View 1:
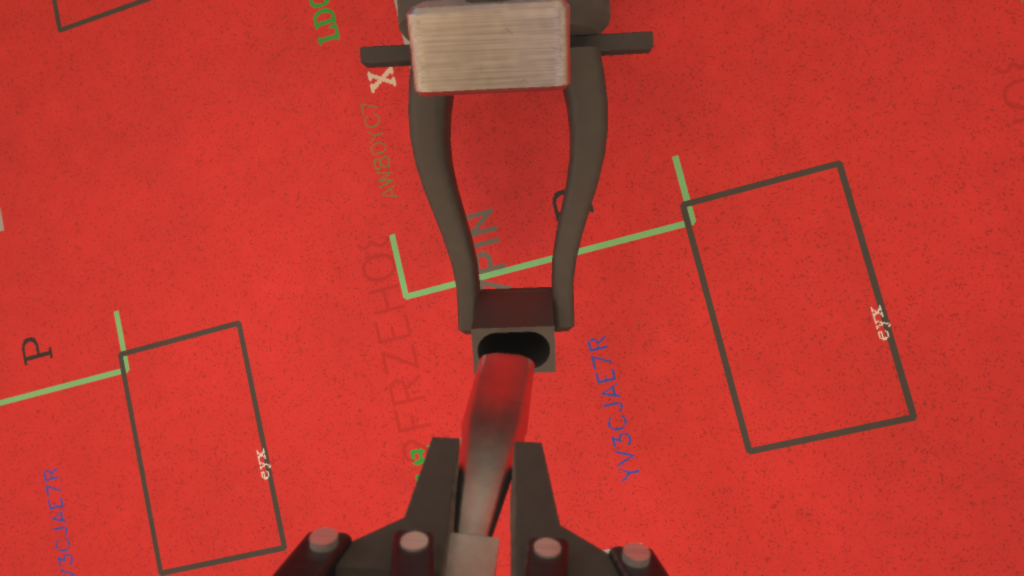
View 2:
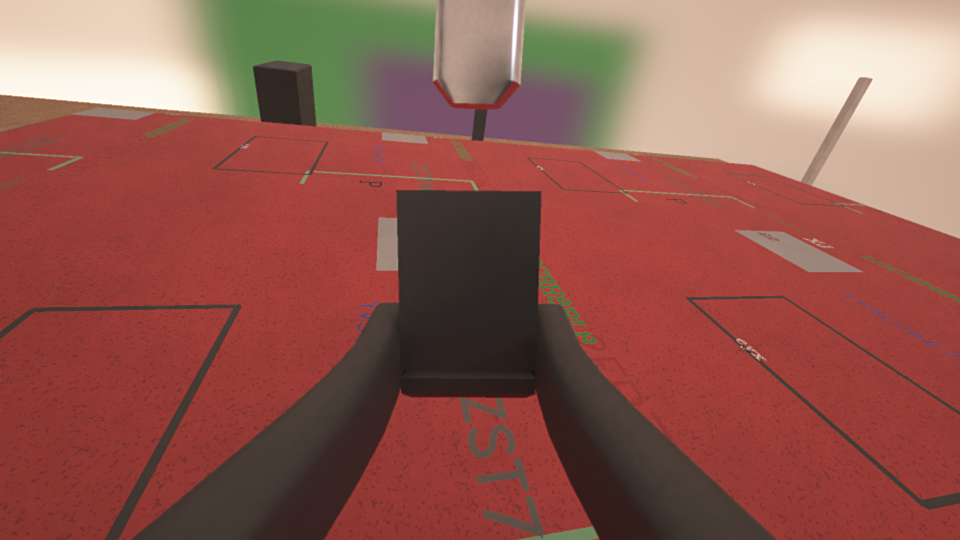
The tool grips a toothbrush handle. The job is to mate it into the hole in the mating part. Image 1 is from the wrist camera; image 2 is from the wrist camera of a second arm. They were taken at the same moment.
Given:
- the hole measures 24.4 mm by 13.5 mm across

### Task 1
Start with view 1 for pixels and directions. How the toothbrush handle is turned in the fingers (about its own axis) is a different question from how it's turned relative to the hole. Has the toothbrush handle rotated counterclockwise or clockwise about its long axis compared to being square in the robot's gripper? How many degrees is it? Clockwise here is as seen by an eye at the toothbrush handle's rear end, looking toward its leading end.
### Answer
0°

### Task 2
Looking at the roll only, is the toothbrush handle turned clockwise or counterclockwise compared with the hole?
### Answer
Clockwise

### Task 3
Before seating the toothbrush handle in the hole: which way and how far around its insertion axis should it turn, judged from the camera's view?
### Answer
counterclockwise 6°

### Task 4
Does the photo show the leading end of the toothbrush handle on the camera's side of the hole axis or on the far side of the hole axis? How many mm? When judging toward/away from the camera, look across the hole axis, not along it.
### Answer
Camera's side, 4.4 mm

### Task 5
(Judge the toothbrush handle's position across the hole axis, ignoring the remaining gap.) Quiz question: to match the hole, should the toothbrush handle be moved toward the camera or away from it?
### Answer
Away from it

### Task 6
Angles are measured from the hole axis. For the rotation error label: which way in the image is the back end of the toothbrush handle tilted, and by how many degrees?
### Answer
Left, 3°

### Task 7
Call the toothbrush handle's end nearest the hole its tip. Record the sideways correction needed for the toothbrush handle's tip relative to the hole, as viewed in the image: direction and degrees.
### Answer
Left, 3°

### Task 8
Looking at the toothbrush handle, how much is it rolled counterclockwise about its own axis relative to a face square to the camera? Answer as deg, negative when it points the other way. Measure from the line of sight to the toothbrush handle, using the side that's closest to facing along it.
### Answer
7

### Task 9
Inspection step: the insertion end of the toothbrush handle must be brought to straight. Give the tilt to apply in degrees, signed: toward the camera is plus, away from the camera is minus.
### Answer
-2°

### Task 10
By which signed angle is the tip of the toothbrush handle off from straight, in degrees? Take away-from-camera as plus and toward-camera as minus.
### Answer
-2°

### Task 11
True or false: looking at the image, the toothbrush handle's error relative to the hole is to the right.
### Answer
False

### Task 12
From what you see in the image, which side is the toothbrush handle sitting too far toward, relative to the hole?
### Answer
The left
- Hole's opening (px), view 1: [513, 350]
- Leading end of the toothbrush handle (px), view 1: [508, 358]
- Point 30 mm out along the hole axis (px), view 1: [510, 392]
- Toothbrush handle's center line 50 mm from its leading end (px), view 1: [489, 452]
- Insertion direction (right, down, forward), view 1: [0.03, -0.32, 0.95]
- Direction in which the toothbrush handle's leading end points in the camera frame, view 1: [0.08, -0.35, 0.93]
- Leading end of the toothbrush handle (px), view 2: [475, 106]
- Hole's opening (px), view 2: [470, 192]
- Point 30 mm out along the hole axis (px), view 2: [470, 40]
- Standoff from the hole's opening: 16.2 mm
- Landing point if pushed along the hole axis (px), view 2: [474, 191]
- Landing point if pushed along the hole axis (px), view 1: [510, 338]
